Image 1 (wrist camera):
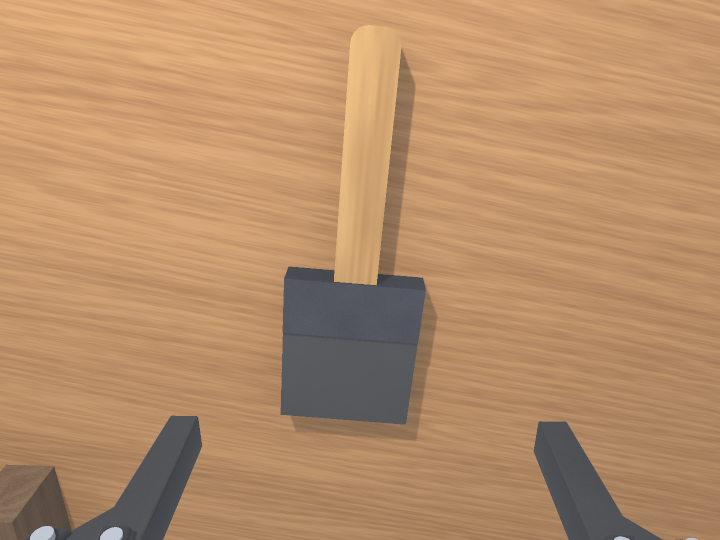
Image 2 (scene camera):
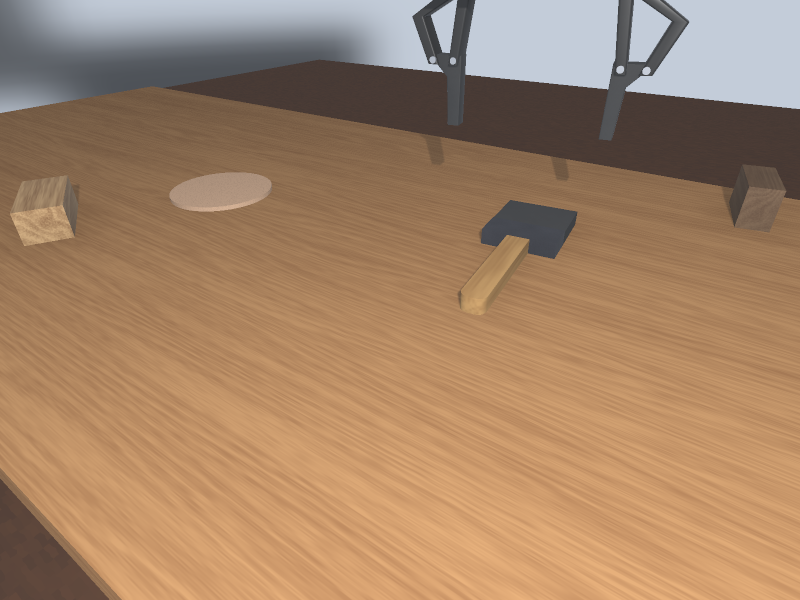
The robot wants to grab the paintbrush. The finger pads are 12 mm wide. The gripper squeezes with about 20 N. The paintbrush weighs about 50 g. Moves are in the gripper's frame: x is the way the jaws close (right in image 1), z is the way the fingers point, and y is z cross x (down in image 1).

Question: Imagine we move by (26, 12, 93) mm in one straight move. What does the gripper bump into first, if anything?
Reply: The paintbrush
